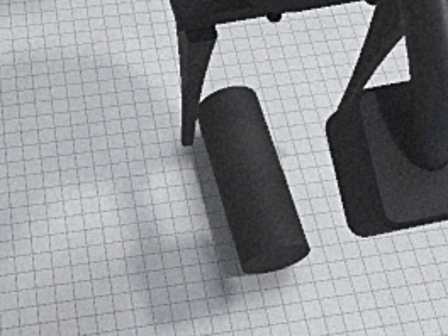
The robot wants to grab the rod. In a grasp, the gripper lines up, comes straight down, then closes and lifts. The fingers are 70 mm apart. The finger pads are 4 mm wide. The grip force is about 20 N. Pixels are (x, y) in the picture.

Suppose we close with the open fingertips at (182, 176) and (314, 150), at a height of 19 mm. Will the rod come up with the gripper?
Yes
